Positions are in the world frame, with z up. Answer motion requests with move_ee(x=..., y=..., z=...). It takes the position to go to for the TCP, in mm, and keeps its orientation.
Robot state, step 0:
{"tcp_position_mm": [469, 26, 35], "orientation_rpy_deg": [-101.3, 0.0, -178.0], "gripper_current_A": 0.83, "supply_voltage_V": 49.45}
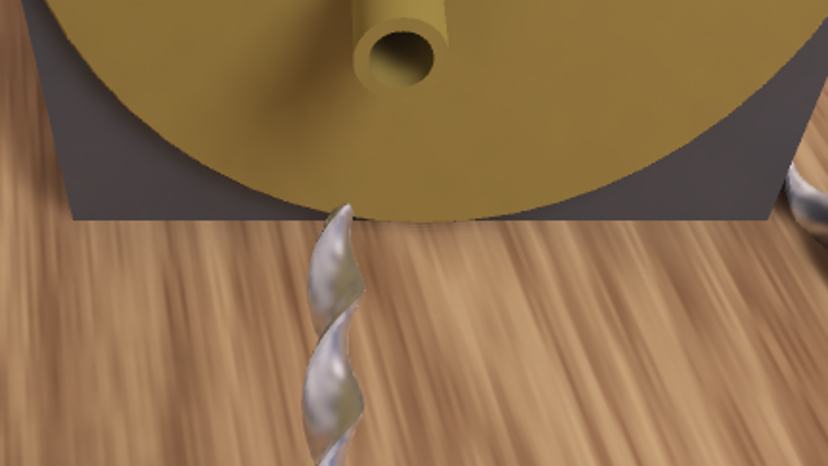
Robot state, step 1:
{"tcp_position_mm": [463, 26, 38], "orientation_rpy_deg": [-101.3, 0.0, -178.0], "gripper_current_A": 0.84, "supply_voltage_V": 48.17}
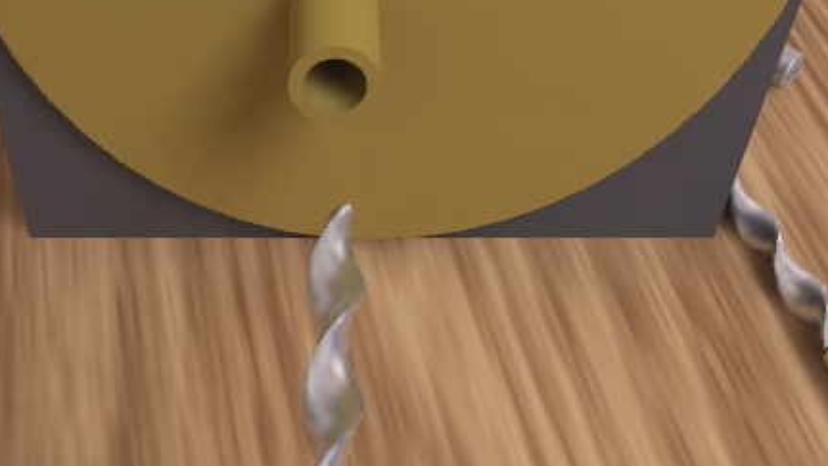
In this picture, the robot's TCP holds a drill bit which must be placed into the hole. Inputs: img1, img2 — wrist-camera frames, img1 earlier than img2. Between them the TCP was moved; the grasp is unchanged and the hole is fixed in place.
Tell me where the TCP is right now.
[463, 26, 38]
